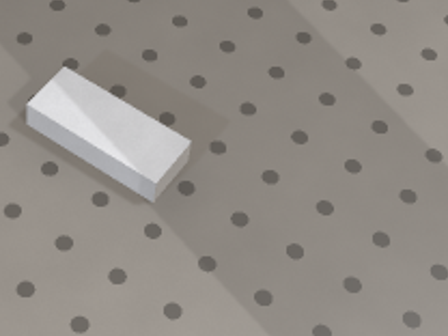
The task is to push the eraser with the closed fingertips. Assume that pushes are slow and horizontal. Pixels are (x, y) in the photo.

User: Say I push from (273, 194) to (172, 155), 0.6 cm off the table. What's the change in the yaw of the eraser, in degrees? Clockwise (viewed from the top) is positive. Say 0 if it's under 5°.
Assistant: 0
